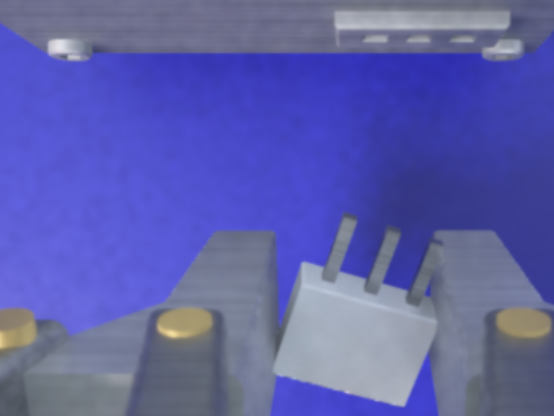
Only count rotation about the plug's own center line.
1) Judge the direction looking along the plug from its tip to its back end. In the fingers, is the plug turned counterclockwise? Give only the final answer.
yes

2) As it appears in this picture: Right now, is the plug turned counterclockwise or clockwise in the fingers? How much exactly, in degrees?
2 deg counterclockwise
